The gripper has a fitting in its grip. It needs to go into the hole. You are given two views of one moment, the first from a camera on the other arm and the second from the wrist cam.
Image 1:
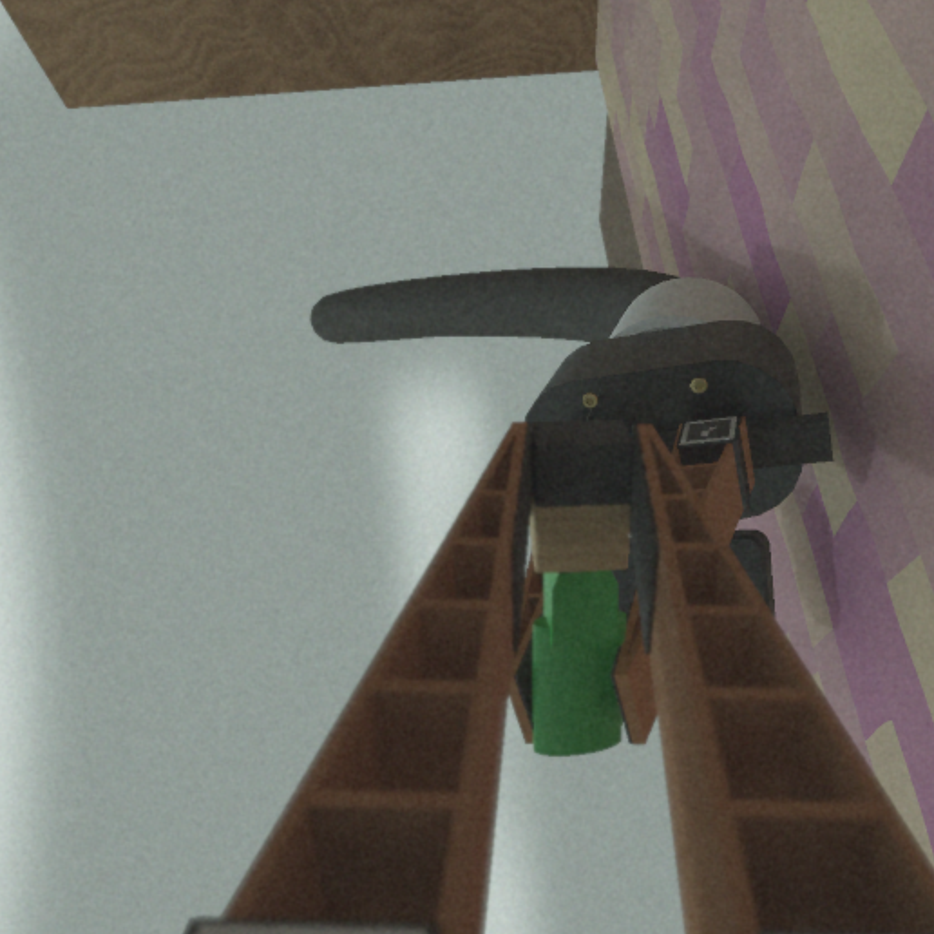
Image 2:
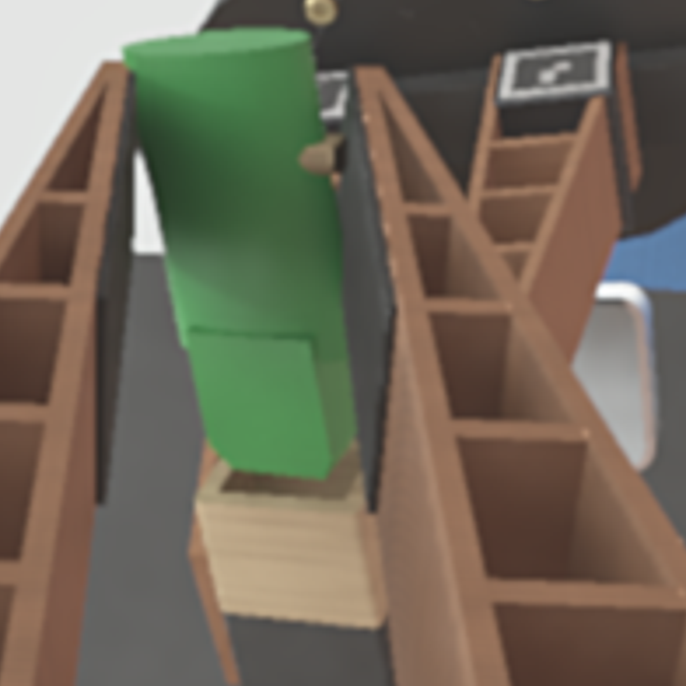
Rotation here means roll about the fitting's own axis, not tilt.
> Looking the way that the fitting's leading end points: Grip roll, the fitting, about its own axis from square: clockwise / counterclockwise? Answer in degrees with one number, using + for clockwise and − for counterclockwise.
27.6
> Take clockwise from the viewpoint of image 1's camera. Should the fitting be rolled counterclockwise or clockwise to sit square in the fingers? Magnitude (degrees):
Clockwise, 27.6°
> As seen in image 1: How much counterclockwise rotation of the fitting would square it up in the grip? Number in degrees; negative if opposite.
-27.6
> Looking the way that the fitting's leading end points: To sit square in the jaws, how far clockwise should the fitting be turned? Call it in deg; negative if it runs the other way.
-27.6
